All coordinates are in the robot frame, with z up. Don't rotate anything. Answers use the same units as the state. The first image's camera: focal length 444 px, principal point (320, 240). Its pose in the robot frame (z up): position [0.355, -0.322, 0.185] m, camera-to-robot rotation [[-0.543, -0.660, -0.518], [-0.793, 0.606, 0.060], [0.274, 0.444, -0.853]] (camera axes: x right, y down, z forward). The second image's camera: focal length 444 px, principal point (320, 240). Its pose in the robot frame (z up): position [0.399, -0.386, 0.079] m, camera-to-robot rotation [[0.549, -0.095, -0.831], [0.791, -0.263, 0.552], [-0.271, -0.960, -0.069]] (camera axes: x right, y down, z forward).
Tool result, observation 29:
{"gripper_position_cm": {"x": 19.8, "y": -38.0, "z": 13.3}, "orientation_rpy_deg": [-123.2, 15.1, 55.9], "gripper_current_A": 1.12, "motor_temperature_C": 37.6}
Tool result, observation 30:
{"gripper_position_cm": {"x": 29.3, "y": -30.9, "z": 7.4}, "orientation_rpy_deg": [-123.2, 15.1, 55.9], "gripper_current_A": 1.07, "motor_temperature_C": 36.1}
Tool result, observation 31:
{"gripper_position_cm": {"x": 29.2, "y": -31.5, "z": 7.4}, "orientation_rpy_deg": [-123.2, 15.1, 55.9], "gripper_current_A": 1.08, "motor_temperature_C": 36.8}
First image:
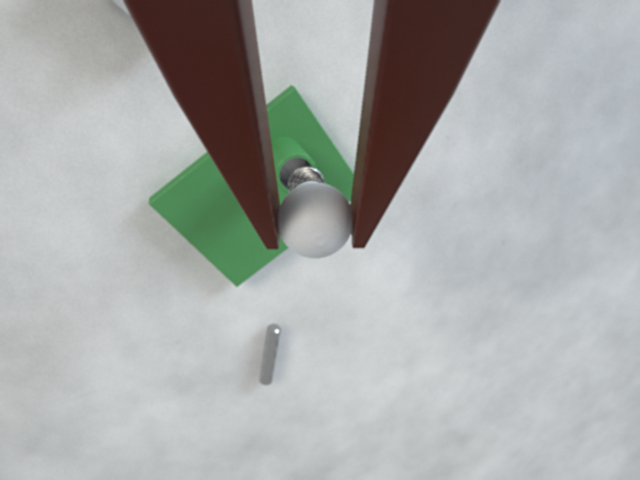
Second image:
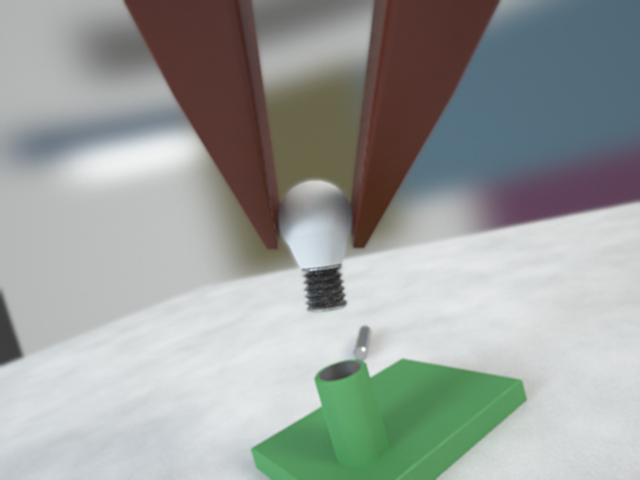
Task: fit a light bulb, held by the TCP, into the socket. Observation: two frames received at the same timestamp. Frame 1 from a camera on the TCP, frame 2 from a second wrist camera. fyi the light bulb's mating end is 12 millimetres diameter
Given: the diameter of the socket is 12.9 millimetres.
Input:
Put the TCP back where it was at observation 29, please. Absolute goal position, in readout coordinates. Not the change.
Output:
{"x": 19.8, "y": -38.0, "z": 13.3}
